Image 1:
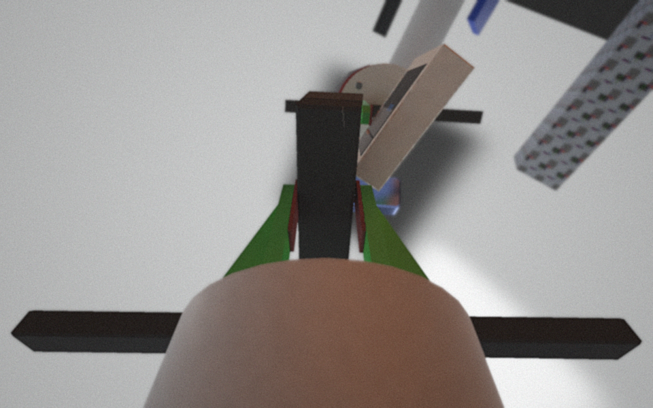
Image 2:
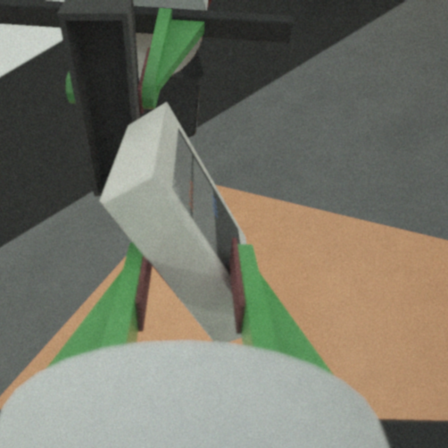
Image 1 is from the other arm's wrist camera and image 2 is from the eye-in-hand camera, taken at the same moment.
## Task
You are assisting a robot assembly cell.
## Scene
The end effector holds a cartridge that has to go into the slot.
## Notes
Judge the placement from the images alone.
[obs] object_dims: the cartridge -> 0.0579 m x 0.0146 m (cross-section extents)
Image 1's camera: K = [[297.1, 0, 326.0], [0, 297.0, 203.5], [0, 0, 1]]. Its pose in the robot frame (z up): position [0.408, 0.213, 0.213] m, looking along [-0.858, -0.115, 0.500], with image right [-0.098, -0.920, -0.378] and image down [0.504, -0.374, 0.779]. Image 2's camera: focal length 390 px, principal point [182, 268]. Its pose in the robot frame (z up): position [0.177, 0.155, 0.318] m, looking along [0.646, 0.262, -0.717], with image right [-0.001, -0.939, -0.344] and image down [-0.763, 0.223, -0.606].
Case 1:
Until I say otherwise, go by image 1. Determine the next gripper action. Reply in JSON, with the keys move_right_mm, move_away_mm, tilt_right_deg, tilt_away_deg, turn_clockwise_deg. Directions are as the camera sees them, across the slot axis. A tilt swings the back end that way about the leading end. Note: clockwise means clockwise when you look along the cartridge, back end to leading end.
{"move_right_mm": -30.2, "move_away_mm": 16.1, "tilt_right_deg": 4, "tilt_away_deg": -9, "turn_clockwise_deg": 31}
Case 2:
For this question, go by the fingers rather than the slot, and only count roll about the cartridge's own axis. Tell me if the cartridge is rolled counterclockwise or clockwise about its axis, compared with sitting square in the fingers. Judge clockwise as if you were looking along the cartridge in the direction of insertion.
counterclockwise
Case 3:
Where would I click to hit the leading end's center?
[408, 124]
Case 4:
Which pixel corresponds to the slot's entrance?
[332, 173]
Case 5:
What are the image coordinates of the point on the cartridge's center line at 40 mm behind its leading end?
[393, 116]
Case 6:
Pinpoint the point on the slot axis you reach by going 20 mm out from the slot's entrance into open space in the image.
[337, 156]
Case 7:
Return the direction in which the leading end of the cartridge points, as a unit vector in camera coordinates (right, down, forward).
[-0.06, 0.34, -0.94]
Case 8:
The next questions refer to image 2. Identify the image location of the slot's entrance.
[108, 121]
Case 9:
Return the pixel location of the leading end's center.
[192, 185]
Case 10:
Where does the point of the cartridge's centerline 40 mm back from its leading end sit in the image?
[191, 253]
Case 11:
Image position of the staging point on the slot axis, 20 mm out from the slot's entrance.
[101, 155]
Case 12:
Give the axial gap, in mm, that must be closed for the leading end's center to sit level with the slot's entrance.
9 mm
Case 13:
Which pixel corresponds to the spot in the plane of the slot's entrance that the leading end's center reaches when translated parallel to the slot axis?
[191, 169]
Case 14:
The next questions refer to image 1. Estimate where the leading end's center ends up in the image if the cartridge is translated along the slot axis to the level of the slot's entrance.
[412, 130]
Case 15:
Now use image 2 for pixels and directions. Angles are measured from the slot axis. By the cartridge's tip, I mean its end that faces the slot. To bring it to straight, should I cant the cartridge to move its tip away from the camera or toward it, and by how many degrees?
Tip toward the camera, 9°
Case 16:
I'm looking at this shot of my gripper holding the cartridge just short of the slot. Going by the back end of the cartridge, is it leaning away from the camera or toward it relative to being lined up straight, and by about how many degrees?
Toward the camera, 9°
